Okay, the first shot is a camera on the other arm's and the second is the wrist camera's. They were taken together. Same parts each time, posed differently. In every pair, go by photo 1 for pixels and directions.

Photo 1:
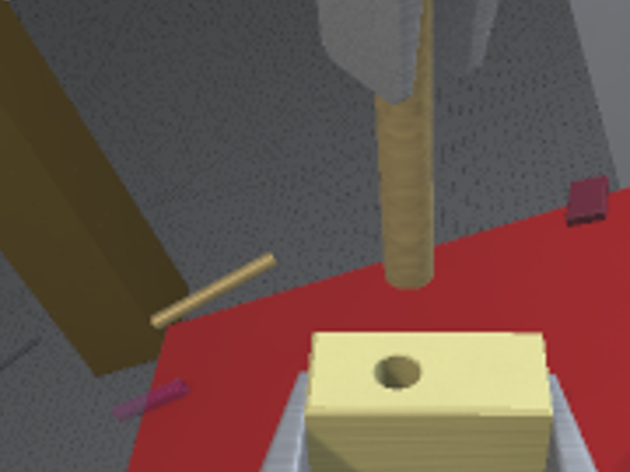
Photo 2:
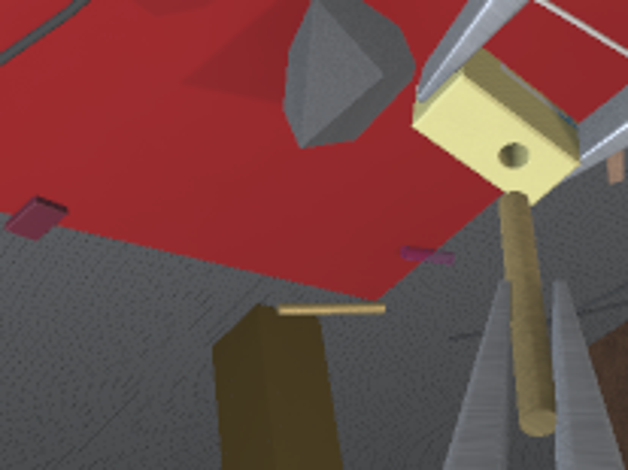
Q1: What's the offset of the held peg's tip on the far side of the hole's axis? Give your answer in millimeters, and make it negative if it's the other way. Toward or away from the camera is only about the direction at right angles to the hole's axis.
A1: -1.7
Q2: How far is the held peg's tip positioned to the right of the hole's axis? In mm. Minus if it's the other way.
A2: 1.7
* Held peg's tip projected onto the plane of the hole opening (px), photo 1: (407, 379)
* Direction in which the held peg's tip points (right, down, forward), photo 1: [0.04, 0.66, 0.75]

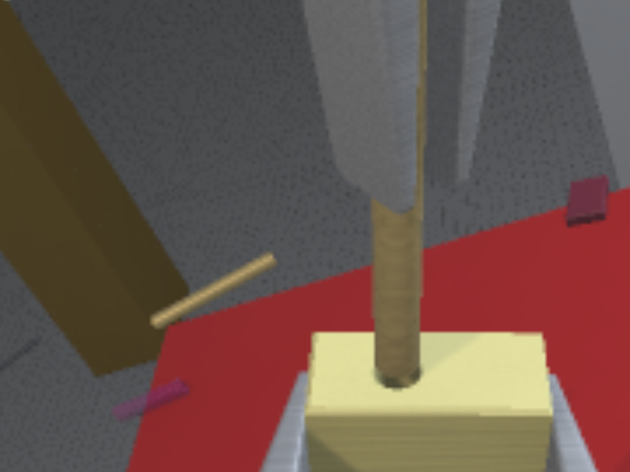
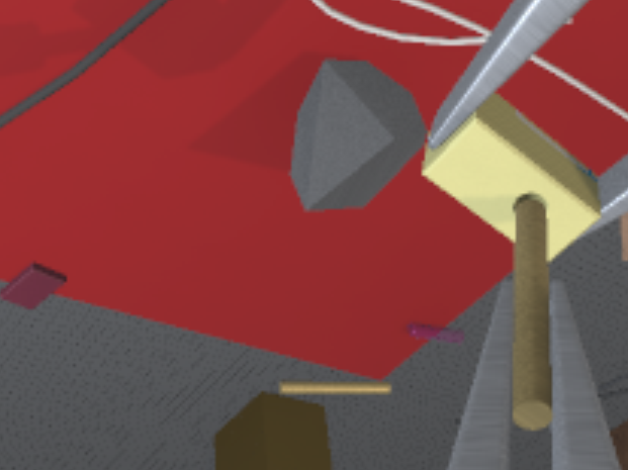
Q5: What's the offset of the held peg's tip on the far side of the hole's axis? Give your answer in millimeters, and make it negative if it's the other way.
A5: 0.0
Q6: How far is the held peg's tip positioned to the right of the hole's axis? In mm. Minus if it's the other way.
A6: 0.0
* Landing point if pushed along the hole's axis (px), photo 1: (396, 371)
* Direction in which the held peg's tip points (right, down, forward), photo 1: [0.00, 0.71, 0.70]
